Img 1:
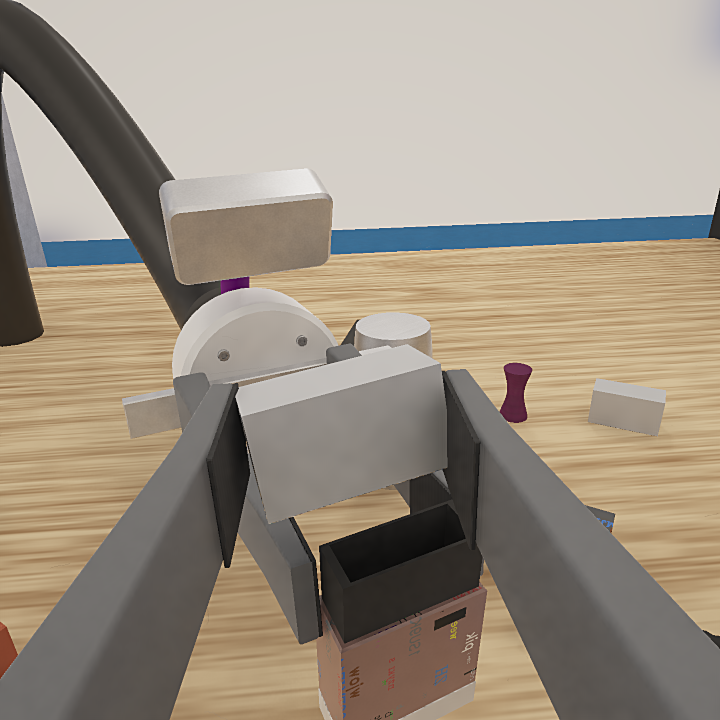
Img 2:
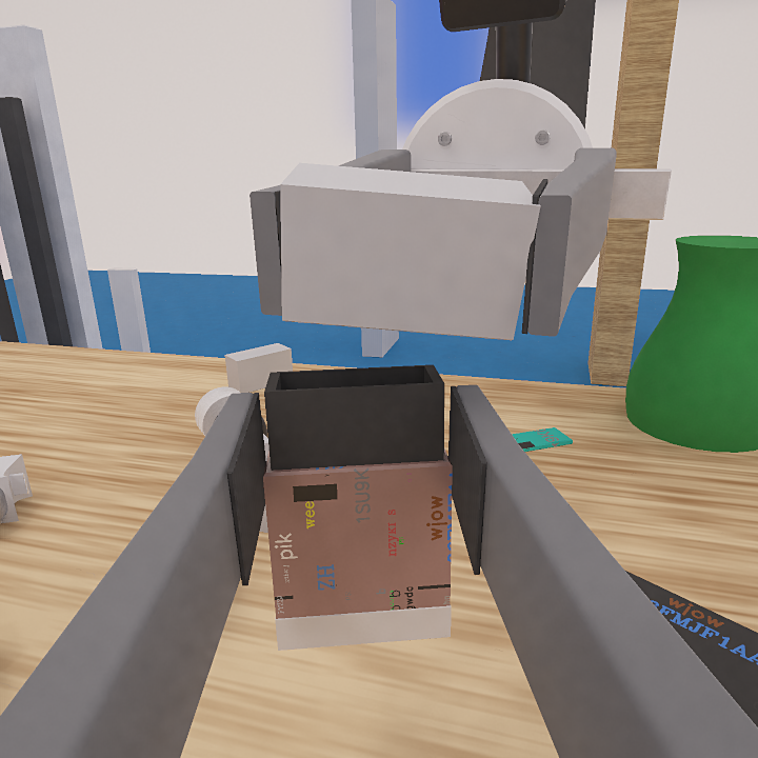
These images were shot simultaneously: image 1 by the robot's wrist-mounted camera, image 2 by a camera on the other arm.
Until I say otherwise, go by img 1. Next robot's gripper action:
Swing the gripped cover's rear end 10° right and 9° toward the camera, pivoting on its leading end. Twist it 7° counterclockwise, as seen from its rear end. Move the gripped cover 11.8 mm right and 3.4 mm toward the camera. Then push it straight on.
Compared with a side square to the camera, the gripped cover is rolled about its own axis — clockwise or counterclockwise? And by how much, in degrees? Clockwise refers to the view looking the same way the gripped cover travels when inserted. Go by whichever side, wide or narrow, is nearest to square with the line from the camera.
Counterclockwise, 11°
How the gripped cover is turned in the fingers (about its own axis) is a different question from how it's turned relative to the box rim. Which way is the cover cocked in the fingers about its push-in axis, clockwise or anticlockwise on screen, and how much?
anticlockwise, 14°
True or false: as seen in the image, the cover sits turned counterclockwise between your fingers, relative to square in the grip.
True
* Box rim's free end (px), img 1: (403, 539)
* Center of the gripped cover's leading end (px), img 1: (352, 475)
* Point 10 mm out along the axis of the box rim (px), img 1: (404, 507)
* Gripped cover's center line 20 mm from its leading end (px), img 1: (337, 394)
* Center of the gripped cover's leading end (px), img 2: (398, 310)
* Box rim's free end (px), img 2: (354, 377)
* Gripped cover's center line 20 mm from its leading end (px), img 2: (408, 207)
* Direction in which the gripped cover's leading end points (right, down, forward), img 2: [-0.07, 0.86, 0.50]
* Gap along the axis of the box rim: 15.9 mm
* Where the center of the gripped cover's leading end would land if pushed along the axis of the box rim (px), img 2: (399, 388)
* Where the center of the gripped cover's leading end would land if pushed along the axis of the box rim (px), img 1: (353, 528)
